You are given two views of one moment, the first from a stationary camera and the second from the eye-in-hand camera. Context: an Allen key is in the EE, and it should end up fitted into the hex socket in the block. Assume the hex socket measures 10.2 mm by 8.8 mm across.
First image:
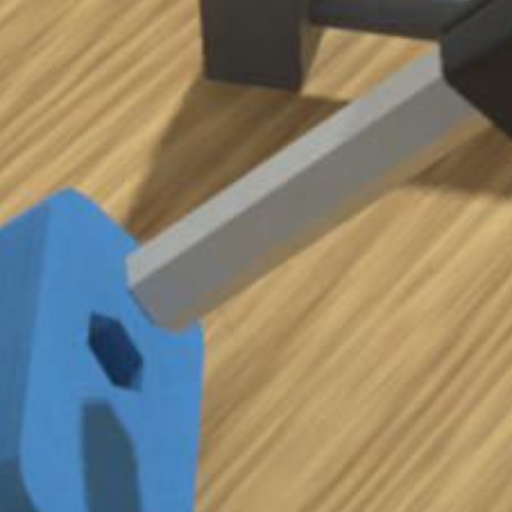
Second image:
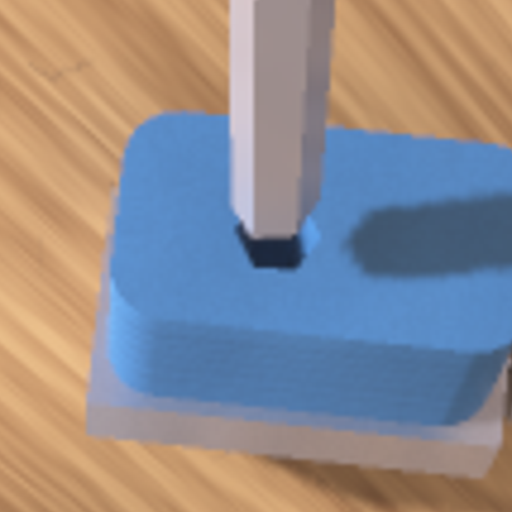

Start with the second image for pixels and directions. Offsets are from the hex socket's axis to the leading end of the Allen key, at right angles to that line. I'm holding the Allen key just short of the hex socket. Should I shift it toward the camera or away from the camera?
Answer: I should shift it away from the camera.
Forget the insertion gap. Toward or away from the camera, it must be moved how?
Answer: Away from the camera
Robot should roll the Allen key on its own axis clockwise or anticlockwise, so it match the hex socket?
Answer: clockwise
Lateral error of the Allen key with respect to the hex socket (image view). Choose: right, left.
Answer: Left
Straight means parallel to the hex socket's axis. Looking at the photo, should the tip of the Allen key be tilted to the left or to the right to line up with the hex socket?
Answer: To the left.
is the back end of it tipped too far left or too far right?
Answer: left
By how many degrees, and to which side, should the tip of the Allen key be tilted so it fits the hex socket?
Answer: 8° to the left
